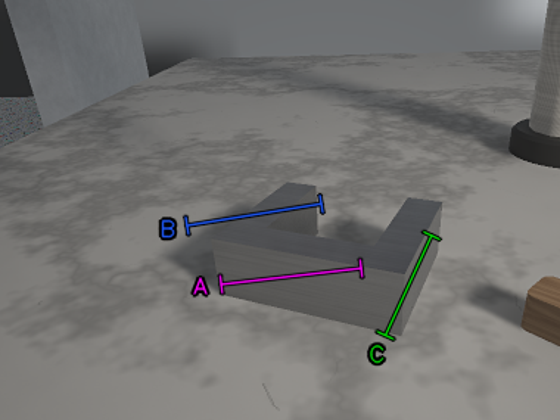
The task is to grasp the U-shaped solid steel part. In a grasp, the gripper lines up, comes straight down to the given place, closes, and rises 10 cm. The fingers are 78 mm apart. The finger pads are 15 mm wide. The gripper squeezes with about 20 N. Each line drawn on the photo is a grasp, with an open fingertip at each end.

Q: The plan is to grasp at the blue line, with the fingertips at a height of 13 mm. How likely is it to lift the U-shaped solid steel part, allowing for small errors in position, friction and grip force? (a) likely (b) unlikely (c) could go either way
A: b
